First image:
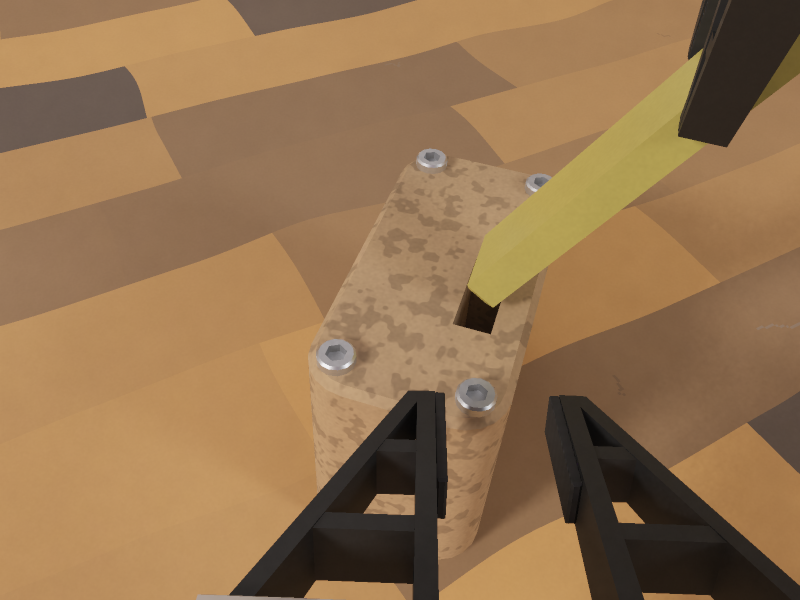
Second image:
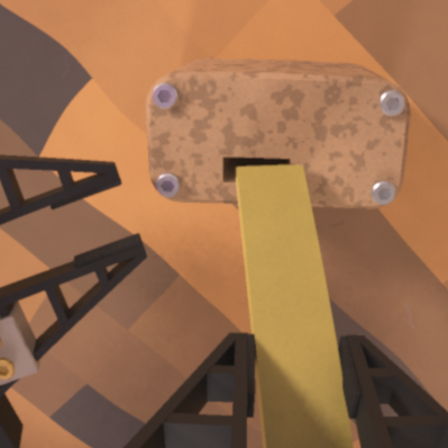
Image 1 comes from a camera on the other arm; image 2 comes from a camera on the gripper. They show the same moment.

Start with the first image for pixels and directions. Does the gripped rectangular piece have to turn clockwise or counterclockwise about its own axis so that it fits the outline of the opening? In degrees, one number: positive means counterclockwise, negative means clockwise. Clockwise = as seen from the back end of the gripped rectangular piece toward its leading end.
1
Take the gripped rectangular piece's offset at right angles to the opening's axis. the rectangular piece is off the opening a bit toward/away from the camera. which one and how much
away, 3 mm
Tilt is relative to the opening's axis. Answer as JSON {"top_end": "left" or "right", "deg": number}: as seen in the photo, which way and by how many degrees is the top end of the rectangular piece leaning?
{"top_end": "right", "deg": 34}
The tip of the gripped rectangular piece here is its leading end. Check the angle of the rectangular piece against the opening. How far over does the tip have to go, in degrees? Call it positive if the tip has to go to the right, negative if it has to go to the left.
+34°
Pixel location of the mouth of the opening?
(483, 294)
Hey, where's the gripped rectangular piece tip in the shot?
(485, 272)
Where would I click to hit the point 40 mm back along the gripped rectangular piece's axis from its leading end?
(670, 122)
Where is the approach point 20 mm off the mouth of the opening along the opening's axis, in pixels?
(499, 207)
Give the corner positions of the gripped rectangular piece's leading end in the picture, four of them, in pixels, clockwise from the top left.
(484, 243), (500, 258), (486, 303), (468, 288)
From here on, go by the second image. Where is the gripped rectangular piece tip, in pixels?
(268, 170)
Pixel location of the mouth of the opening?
(256, 170)
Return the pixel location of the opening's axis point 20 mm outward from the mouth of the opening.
(253, 196)
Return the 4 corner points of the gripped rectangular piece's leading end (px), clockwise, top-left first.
(239, 166), (298, 164), (296, 175), (239, 177)
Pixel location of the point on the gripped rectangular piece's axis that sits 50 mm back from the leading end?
(296, 364)
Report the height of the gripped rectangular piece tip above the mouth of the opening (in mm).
2 mm
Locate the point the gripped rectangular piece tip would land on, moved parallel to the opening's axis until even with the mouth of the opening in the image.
(268, 168)
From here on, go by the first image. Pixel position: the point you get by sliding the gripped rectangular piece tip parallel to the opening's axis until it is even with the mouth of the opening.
(483, 282)
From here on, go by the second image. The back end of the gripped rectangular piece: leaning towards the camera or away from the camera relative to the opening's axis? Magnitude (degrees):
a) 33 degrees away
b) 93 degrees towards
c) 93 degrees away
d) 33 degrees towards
a
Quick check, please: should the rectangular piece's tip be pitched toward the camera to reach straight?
No
